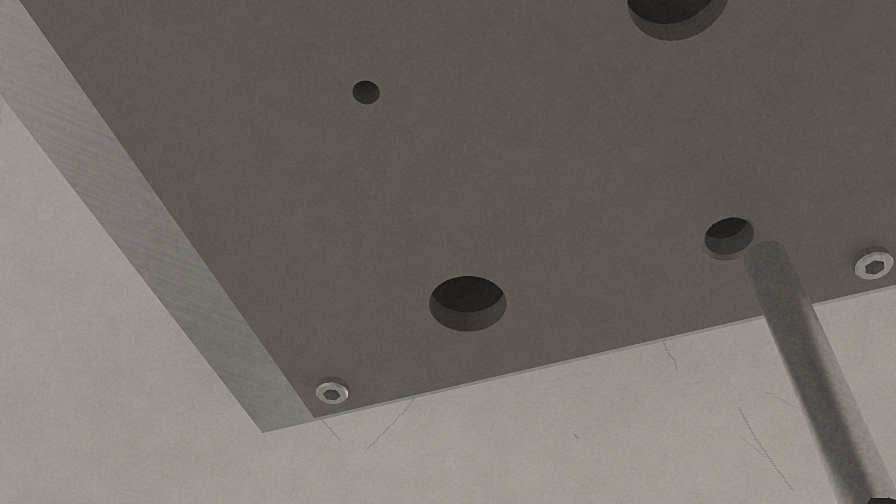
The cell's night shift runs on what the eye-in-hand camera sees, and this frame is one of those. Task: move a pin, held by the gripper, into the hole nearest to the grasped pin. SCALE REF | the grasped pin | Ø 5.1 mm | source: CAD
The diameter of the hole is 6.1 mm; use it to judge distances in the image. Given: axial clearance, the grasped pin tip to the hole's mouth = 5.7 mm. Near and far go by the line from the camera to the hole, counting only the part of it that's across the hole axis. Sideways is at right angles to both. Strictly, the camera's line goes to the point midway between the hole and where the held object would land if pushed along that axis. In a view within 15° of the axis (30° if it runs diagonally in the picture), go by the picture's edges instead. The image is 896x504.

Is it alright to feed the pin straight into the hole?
Not yet. Swing the pin's rear end 2.3° away from the viewer, pivoting on its leading end. Move the pin 3.1 mm to the left and 0.9 mm away from the viewer. Then push it straight in.
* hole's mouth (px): (730, 239)
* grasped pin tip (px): (764, 256)
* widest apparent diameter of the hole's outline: 51 px
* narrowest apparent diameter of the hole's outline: 36 px
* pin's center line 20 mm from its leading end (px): (817, 379)
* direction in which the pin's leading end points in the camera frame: [0.00, -0.62, 0.78]
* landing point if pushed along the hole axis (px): (753, 225)
